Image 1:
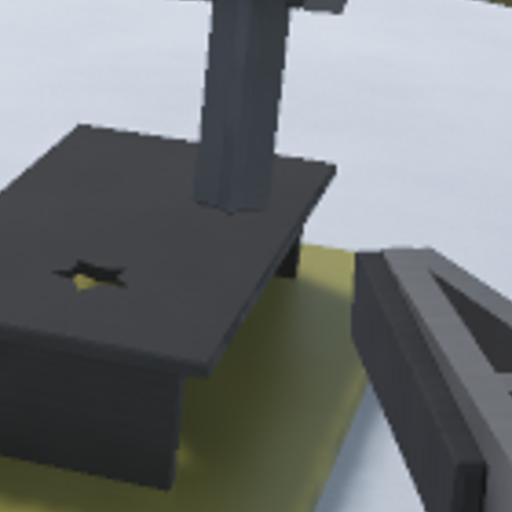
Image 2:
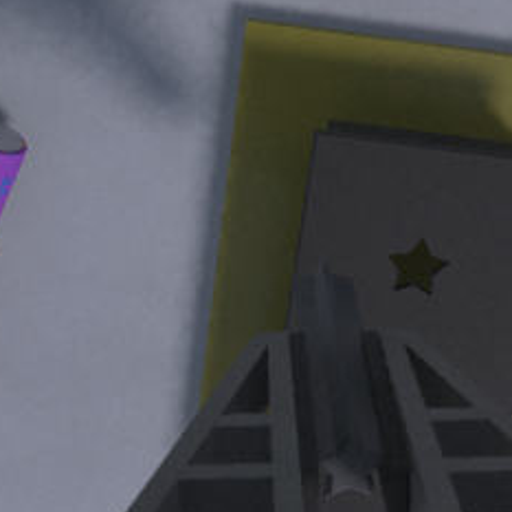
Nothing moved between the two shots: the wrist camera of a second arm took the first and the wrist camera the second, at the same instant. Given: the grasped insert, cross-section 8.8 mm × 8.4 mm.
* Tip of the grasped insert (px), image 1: [230, 206]
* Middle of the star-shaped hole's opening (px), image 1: [92, 275]
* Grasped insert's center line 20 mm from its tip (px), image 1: [248, 40]
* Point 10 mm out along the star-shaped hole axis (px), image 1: [99, 198]
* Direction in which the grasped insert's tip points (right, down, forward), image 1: [-0.06, 0.93, 0.36]
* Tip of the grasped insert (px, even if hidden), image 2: [322, 286]
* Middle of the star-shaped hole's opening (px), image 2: [417, 268]
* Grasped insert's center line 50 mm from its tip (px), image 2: [347, 454]
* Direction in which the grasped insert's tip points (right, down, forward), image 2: [-0.01, -0.41, 0.91]
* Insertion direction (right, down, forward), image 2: [-0.01, -0.41, 0.91]
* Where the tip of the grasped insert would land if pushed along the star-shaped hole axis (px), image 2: [317, 259]
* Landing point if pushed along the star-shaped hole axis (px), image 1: [220, 297]

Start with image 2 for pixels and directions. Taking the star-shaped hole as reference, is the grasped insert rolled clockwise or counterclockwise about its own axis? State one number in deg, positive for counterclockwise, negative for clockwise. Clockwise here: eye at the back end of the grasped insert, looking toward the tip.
9

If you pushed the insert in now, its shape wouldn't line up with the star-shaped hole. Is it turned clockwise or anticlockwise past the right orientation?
It's turned anticlockwise past it.

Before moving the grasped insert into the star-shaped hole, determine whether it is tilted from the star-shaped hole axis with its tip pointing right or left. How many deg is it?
0°

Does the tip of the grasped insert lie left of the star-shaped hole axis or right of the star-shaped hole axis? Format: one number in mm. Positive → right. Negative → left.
-14.8

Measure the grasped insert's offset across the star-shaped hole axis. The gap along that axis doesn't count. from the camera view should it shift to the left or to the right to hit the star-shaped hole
to the right

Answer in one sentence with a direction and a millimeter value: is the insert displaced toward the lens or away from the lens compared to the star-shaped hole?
It is displaced 5.8 mm toward the lens.

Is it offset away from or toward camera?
Toward
